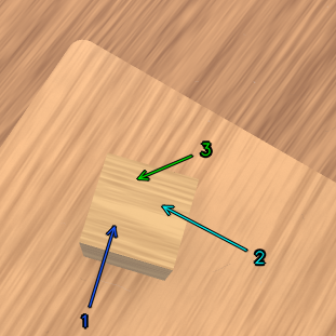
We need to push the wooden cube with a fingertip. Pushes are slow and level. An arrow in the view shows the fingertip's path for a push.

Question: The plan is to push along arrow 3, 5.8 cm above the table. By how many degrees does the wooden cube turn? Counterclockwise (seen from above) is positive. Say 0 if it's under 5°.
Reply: 20
